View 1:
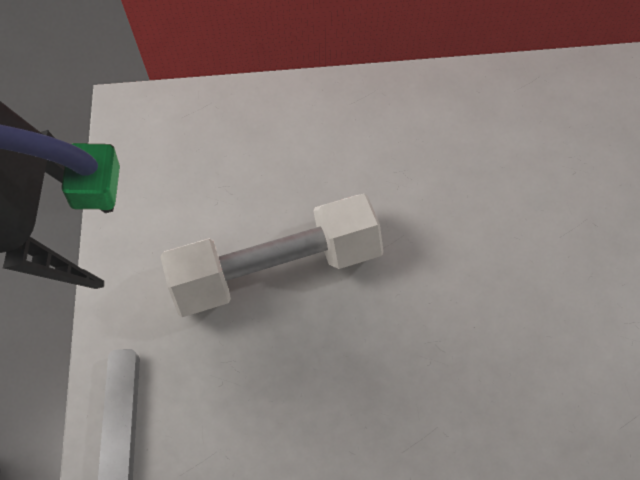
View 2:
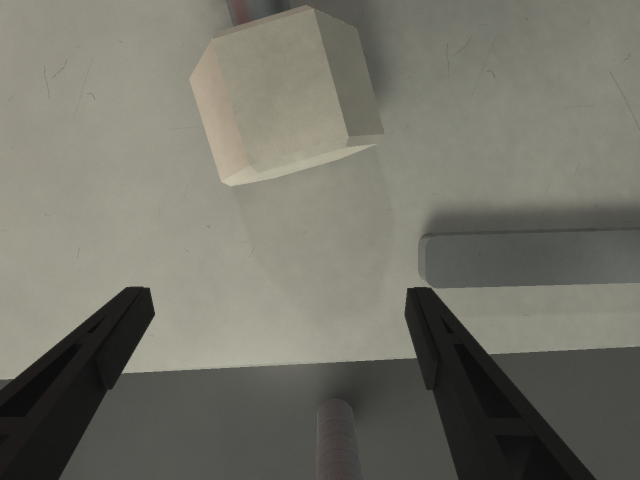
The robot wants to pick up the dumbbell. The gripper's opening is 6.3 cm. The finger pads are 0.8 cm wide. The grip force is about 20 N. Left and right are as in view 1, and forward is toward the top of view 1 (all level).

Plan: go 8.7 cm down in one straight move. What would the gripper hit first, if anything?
Nothing
